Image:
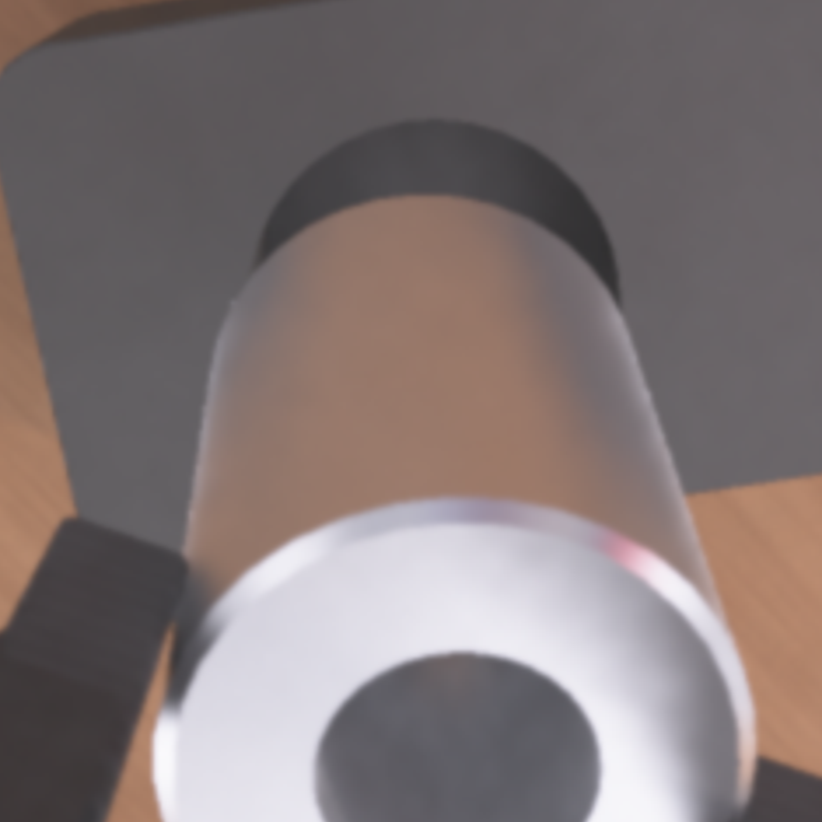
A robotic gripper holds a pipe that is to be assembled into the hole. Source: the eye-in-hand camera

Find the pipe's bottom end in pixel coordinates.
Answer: [423, 398]

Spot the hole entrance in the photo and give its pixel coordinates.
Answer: [434, 305]

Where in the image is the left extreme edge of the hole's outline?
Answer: [248, 305]

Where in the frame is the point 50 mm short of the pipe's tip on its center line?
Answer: [452, 711]

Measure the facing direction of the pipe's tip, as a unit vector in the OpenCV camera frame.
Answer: [-0.05, -0.41, 0.91]

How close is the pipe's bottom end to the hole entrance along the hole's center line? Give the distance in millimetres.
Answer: Unclear when looking along the axis: probably 34 to 56 mm. A look from the side would help.

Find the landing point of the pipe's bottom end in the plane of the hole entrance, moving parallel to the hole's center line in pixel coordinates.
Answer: [427, 288]

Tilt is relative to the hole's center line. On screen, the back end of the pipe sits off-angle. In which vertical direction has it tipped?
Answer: Down

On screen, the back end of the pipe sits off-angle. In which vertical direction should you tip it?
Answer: Up

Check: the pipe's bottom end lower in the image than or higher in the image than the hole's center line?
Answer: Higher

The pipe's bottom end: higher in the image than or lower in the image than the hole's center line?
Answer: Higher

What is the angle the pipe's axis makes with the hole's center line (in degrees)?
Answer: 8°
